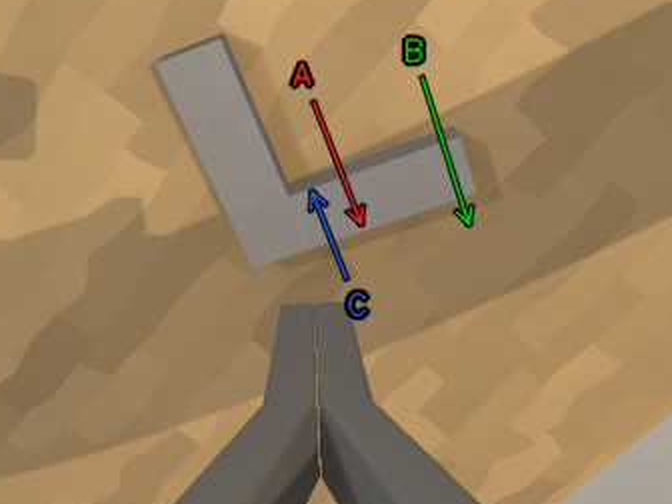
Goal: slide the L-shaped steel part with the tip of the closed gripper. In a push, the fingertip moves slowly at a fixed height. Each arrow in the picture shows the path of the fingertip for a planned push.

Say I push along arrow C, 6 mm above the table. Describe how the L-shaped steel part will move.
It slides along with almost no turn.
